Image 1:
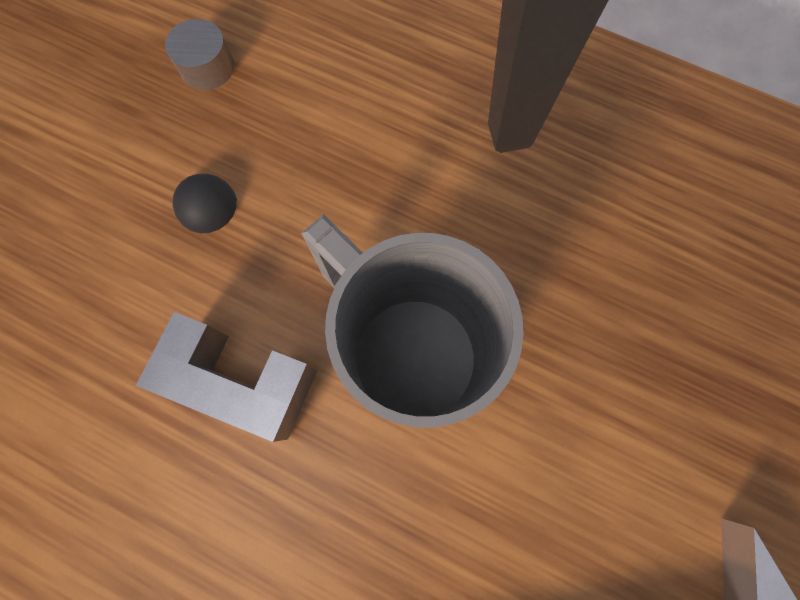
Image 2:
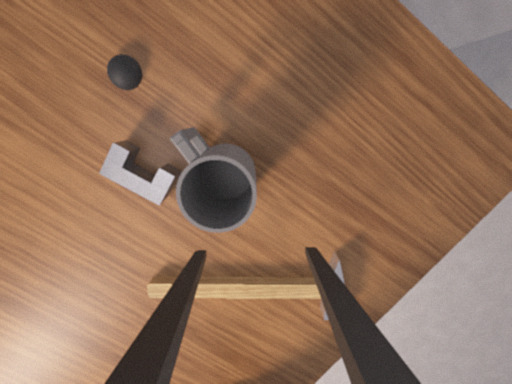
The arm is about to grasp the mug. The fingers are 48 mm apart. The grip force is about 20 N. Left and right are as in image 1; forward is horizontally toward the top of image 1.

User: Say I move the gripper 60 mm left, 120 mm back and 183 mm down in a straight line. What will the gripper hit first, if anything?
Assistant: Nothing
